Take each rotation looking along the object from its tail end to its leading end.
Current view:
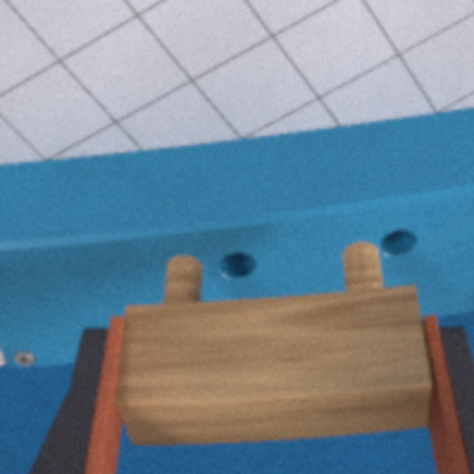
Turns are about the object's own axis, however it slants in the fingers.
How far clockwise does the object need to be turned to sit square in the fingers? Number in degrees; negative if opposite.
6

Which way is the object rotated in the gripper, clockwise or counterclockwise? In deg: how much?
counterclockwise, 6 degrees
